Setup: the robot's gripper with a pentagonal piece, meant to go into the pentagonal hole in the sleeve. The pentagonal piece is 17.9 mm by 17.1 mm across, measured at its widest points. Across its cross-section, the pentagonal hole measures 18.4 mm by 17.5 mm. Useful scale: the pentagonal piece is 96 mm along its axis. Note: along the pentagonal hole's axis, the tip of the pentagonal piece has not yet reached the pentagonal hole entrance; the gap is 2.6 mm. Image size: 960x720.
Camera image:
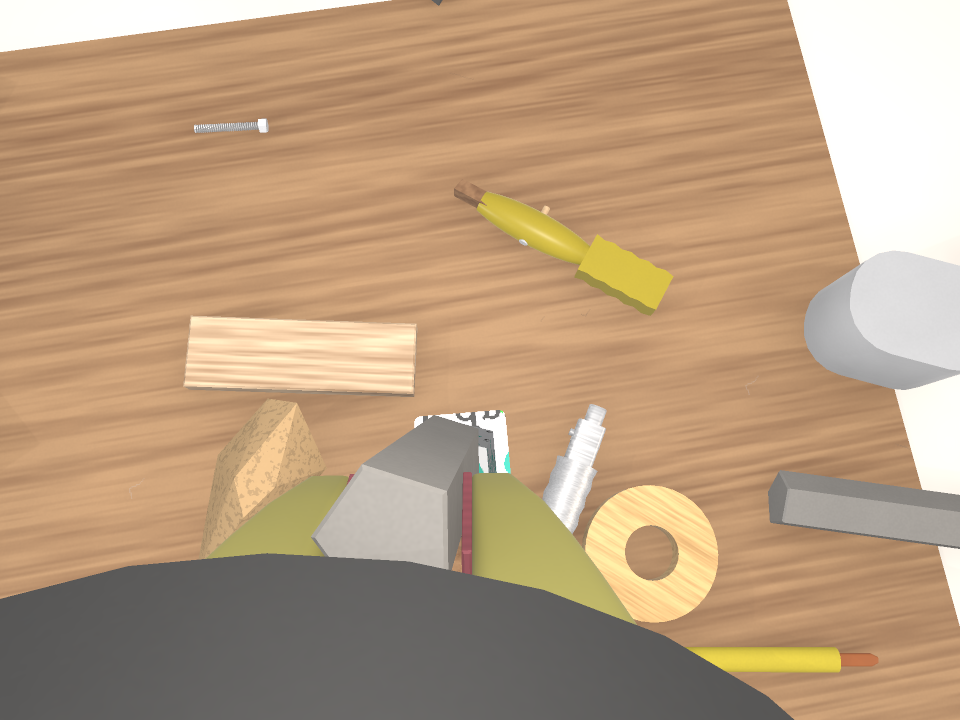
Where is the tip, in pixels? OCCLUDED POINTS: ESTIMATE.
(446, 451)
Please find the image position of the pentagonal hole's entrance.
(463, 456)
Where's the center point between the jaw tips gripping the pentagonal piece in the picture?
(411, 485)
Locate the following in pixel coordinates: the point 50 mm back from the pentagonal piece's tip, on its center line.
(424, 482)
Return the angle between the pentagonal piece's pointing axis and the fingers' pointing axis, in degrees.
20.2°
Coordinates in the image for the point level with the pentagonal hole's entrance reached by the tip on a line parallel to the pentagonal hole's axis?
(447, 452)
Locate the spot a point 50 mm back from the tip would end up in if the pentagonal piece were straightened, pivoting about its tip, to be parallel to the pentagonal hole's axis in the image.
(444, 425)
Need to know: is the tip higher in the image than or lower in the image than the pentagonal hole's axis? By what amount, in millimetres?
Higher, 1 mm
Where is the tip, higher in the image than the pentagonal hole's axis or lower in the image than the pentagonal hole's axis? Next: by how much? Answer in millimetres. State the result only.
Higher, 1 mm
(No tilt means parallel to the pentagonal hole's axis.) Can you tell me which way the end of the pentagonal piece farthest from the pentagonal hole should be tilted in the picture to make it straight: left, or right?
Right
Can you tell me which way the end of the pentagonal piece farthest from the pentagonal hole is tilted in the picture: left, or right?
Left
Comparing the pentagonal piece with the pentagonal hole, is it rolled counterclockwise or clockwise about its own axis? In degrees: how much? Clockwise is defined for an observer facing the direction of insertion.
Clockwise, 4.1°
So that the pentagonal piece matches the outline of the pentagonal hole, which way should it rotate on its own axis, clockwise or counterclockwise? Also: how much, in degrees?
Counterclockwise, 4.1°
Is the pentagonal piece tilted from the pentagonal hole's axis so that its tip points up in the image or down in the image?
Up
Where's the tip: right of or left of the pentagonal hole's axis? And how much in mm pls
Left, 4 mm
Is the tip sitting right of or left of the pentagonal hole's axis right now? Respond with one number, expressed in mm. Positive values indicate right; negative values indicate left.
-4
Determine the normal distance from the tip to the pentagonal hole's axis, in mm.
4 mm
